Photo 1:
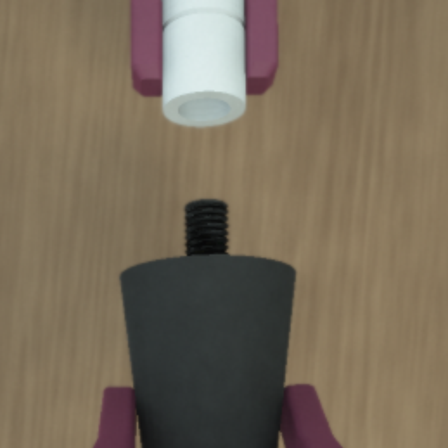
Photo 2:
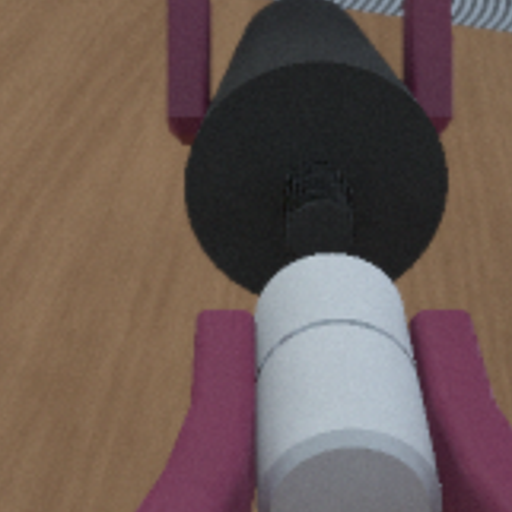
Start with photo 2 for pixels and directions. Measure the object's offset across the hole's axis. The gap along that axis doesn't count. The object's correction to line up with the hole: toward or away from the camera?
Away

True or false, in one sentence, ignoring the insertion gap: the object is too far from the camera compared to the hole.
False, it is not too far from the camera.

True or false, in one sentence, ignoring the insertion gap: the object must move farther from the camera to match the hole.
True, it must move farther from the camera.
